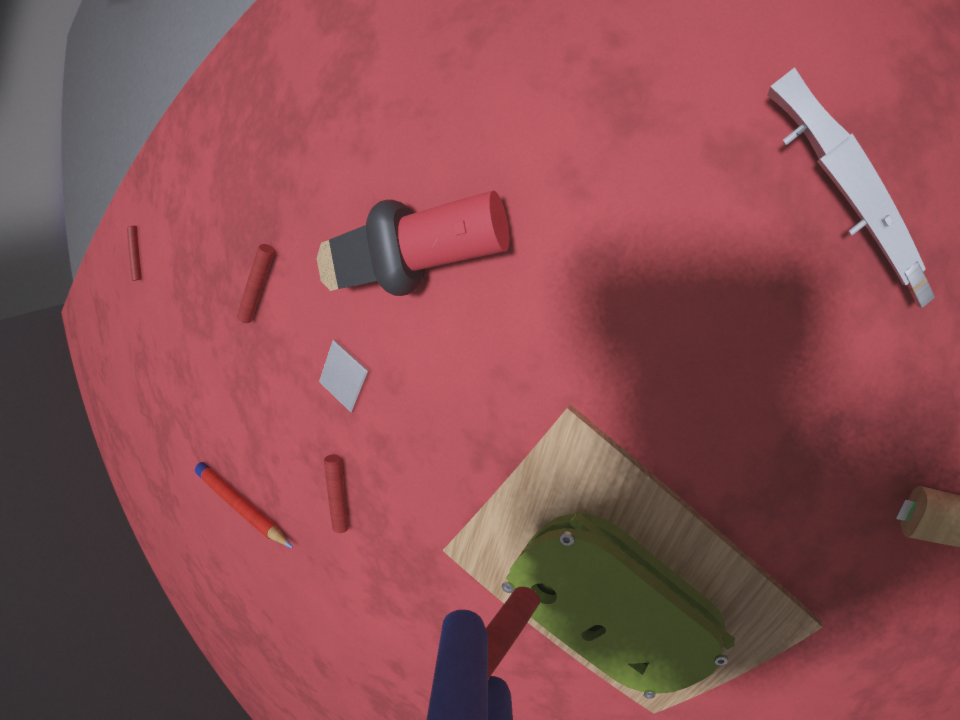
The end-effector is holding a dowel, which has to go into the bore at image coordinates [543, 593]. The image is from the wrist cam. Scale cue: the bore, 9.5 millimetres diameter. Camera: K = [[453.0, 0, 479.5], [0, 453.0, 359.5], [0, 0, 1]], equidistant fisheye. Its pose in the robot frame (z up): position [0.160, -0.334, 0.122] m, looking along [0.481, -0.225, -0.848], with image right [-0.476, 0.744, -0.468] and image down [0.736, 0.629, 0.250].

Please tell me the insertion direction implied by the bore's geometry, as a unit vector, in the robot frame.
[0.00, 0.00, -1.00]

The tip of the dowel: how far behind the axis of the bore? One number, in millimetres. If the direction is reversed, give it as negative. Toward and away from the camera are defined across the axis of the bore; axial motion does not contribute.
-19

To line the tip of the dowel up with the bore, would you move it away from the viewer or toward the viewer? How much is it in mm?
Away, 19 mm

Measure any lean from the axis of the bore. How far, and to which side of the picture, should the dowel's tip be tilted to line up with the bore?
1.8° to the left

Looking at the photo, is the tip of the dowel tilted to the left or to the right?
To the right.

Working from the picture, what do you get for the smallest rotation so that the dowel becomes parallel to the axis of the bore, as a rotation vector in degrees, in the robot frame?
[-1, -2, 0]

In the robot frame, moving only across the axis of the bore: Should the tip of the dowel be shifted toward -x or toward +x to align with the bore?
+x
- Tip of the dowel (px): (527, 596)
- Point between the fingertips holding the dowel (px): (478, 660)
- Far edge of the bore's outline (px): (538, 601)
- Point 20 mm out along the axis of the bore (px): (518, 635)
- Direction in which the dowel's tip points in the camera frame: [0.50, -0.26, 0.82]
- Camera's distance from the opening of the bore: 15.7 cm
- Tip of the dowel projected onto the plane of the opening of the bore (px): (553, 553)
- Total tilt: 2.4°
